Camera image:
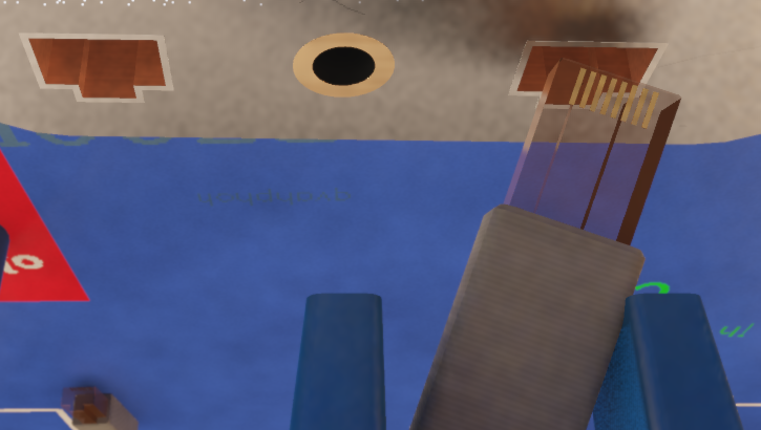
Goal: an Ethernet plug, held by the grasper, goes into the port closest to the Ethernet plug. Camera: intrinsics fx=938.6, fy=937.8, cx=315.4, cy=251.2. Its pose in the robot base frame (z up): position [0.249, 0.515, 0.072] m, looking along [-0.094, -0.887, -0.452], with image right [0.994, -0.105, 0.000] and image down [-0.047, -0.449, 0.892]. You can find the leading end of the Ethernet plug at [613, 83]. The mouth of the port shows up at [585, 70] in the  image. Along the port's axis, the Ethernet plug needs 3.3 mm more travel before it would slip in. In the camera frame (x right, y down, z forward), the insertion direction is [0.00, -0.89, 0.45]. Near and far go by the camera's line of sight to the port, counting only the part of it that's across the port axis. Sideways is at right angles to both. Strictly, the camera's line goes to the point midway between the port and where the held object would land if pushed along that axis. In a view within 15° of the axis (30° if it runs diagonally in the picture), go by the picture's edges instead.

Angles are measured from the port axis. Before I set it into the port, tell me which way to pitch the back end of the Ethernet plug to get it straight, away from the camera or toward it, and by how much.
Toward the camera by 18.0°
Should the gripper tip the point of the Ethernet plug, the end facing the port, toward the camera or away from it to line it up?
Away from it
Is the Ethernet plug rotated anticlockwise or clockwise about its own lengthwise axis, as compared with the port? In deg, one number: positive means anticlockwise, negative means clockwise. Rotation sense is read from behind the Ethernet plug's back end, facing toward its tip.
1.4
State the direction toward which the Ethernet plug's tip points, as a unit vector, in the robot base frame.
[0.37, 0.38, -0.85]
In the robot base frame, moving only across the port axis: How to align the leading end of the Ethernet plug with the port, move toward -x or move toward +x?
-x
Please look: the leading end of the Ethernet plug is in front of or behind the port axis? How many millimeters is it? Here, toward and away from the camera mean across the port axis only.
1.4 mm in front
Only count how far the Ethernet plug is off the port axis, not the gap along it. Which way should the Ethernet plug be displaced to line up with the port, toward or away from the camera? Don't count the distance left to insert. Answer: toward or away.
away
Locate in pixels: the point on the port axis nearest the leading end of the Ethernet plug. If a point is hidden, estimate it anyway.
[589, 96]
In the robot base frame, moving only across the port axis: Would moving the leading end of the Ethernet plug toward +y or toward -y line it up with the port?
-y
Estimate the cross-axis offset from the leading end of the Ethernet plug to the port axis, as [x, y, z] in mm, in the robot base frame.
[-1.9, -2.0, 0.0]
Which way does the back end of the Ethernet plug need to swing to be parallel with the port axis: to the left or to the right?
right
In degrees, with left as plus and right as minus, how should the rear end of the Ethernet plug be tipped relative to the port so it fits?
-27.1°
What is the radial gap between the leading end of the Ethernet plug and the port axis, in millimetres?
2.8
